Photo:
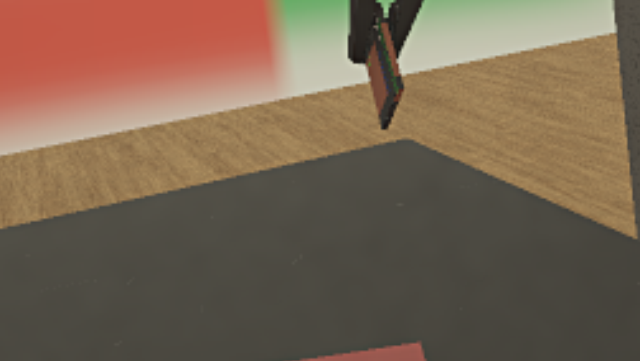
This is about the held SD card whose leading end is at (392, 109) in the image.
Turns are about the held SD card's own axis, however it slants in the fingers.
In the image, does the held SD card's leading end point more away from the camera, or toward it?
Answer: toward
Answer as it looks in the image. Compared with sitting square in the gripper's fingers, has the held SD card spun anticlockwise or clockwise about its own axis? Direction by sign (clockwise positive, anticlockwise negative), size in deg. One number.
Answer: -14.8
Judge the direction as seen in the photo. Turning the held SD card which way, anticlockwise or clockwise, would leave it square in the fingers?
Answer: clockwise
